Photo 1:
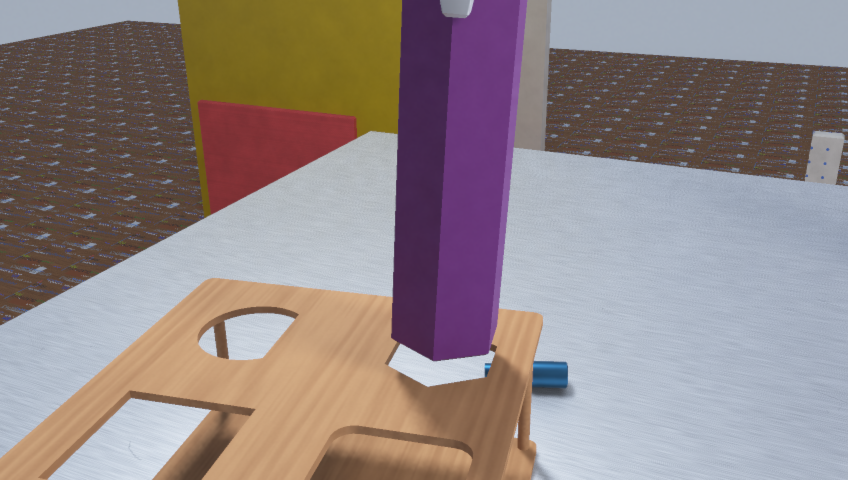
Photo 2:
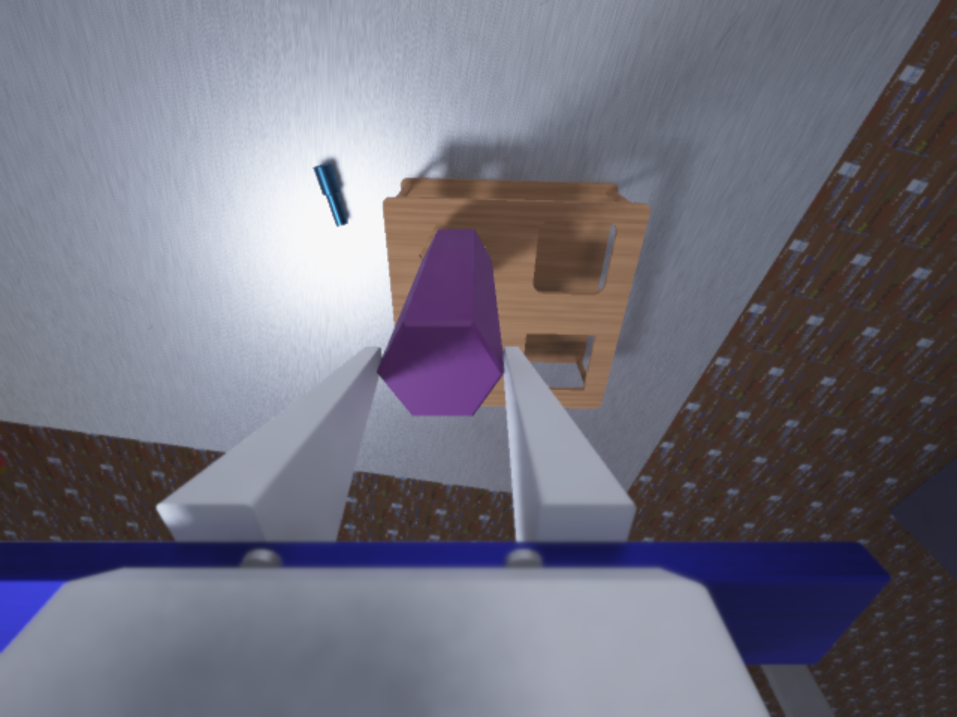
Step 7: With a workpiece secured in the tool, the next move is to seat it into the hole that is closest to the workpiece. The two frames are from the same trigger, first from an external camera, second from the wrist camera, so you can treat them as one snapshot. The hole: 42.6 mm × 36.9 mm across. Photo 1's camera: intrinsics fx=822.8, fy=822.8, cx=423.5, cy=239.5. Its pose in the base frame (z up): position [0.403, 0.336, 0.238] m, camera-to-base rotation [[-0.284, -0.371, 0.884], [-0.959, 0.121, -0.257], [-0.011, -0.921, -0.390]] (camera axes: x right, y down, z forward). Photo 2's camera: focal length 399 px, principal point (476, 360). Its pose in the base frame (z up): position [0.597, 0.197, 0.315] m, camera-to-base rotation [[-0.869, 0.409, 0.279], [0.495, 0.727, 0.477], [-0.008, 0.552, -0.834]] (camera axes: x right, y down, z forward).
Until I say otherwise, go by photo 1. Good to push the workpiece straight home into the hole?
Not yet. Tilt the workpiece's tail end 3° left, pivoting on its tip. Shift the workpiece 1.1 mm left and 2.0 mm away from the camera. Then push it straight in.
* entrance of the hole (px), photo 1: (441, 354)
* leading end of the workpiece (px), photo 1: (444, 334)
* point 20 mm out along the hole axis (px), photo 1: (441, 305)
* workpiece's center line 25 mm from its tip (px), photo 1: (448, 271)
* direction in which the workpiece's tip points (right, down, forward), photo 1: [-0.04, 0.91, 0.41]
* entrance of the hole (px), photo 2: (454, 256)
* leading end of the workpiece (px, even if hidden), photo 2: (457, 259)
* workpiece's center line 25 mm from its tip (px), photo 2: (455, 273)
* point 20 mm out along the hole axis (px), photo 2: (453, 268)
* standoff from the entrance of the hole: 9.5 mm
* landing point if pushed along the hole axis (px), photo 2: (457, 254)
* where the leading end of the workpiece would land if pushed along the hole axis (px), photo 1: (444, 357)
